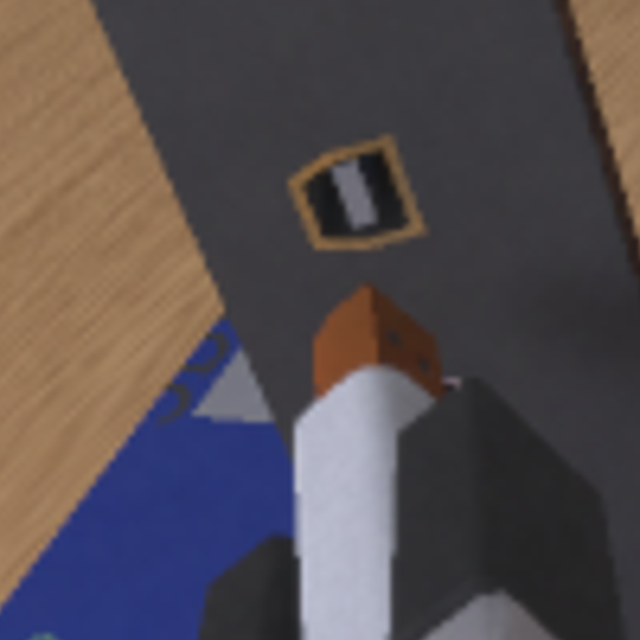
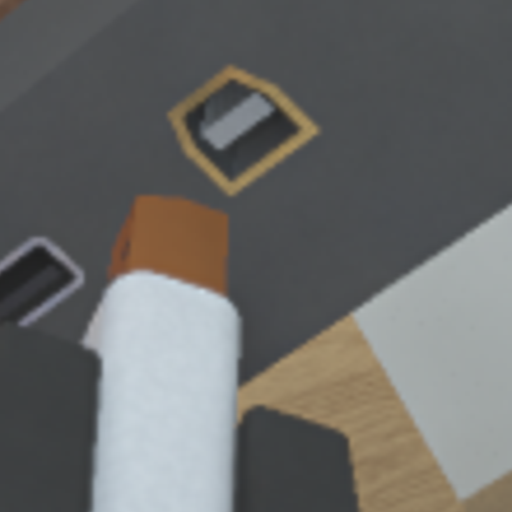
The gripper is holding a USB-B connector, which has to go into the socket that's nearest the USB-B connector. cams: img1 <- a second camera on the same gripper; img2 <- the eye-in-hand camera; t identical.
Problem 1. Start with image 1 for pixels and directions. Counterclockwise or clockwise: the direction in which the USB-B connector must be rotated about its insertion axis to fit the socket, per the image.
clockwise
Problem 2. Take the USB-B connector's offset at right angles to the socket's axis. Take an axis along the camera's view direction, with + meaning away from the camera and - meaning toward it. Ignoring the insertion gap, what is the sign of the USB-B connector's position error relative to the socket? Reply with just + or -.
+
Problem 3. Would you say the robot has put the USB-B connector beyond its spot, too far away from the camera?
Yes
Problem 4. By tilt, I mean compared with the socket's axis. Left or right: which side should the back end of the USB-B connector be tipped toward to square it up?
Left
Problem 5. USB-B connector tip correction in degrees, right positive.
3
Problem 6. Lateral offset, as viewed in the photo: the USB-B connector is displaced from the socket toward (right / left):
Right
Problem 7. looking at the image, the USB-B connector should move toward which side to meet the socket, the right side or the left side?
the left side
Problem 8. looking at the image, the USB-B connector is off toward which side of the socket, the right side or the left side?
the right side
